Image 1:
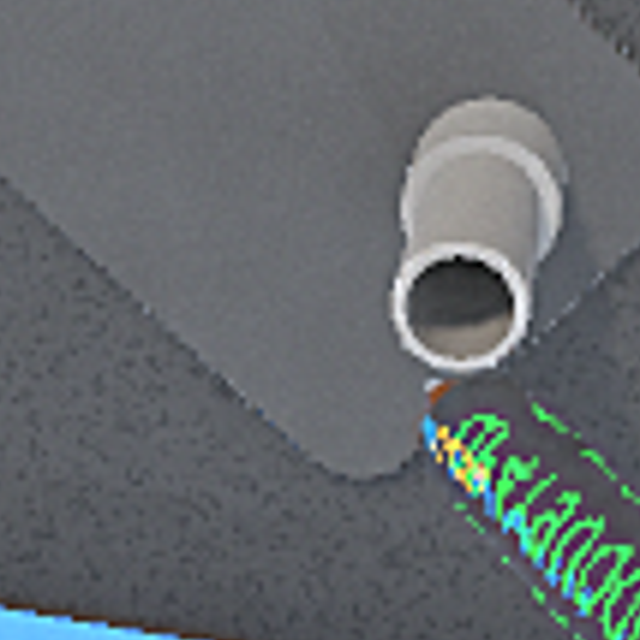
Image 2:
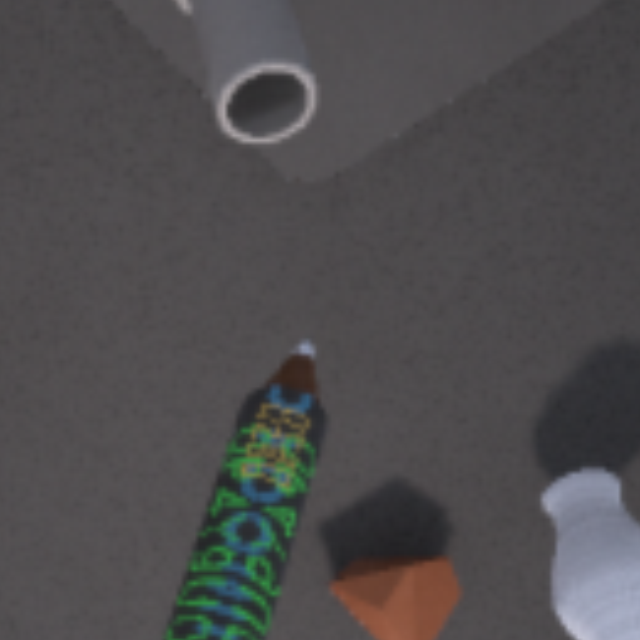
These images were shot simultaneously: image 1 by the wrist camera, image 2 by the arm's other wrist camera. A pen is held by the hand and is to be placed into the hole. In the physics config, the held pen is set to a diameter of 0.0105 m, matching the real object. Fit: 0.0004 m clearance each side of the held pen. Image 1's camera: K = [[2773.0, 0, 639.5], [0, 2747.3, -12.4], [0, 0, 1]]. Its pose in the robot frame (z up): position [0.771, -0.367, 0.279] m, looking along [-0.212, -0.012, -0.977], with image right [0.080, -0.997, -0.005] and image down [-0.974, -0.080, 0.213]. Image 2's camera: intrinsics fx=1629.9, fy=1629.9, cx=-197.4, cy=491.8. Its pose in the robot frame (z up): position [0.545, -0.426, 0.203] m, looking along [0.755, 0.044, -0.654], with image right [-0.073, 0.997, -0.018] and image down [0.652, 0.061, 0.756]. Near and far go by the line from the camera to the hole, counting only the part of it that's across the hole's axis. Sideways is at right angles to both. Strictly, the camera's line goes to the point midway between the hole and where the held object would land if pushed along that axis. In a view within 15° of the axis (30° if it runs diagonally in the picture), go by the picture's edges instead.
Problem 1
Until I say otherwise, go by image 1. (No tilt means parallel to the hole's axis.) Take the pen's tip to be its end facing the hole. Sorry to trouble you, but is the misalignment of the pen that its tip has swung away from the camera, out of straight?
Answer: Yes
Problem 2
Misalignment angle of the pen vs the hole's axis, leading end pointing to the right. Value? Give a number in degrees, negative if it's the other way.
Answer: -21
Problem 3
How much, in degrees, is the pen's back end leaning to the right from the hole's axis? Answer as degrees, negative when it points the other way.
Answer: 21
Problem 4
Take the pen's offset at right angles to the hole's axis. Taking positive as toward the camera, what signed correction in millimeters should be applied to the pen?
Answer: -6.8 mm
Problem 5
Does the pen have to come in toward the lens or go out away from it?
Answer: out
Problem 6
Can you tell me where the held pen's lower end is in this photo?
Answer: (432, 387)
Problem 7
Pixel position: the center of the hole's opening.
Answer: (459, 308)
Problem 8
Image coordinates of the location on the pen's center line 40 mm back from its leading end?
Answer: (594, 551)
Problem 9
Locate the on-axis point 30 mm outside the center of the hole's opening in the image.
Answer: (437, 415)
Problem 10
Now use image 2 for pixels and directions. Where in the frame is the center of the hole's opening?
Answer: (267, 104)
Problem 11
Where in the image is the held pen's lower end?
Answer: (306, 344)
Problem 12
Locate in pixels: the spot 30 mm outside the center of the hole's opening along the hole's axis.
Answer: (306, 245)
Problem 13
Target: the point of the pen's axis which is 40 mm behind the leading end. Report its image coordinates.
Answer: (233, 580)
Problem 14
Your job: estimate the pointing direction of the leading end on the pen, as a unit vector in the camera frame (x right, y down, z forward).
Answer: [0.39, -0.72, 0.58]
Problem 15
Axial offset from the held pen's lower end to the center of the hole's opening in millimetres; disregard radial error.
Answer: 41.1 mm
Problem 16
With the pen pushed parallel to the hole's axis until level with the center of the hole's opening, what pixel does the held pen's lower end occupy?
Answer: (253, 144)
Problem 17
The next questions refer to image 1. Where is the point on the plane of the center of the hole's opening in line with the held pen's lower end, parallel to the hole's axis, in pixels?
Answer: (464, 244)
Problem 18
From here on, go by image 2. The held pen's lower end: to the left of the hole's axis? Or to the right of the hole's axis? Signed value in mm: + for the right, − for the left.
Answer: -3.2
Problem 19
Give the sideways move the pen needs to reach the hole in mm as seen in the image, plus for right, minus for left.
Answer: +3.2 mm
